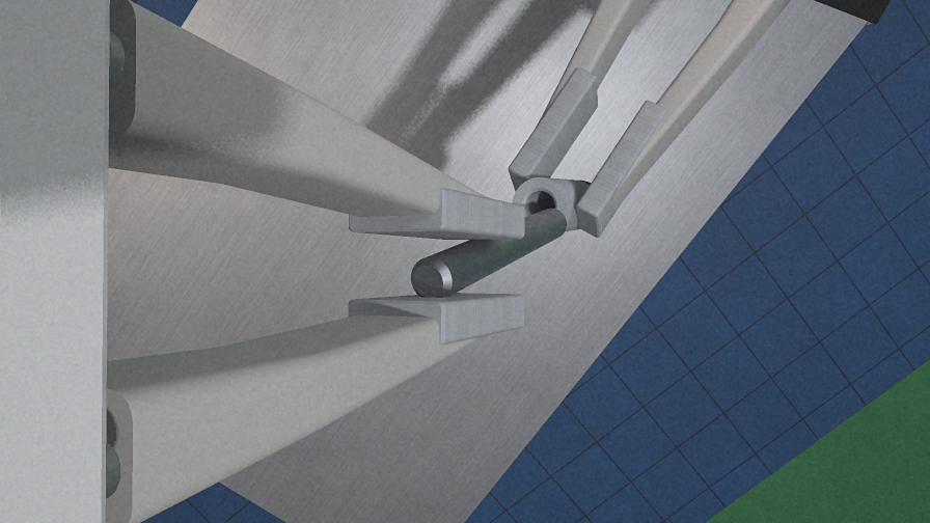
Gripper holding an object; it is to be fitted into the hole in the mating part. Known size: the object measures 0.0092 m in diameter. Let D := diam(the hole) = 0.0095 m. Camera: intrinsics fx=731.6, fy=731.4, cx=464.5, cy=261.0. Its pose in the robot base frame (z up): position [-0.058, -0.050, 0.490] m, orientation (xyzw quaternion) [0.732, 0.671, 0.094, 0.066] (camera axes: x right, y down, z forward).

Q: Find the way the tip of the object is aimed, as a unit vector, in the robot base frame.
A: [0.05, 0.45, -0.89]

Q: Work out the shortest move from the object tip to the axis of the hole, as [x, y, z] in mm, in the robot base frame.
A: [-4.9, -4.1, -3.0]

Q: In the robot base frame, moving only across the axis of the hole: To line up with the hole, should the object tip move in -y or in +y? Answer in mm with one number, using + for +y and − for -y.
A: -4.1

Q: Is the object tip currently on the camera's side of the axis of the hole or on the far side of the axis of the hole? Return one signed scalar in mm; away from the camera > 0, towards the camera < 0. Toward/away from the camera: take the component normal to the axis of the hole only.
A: -4.7

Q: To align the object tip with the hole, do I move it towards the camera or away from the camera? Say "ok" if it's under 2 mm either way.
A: Away

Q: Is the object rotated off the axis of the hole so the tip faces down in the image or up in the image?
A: Up

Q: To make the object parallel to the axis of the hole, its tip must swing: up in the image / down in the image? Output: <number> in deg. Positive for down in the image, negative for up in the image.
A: 6

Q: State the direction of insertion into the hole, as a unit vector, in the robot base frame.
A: [0.16, 0.45, -0.88]

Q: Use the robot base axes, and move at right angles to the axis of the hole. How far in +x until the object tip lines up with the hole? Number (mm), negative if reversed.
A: -4.9
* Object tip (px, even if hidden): (553, 223)
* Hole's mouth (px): (539, 206)
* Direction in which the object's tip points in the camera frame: [0.41, -0.19, 0.89]
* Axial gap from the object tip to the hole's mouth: 2.1 mm
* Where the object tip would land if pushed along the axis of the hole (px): (555, 222)
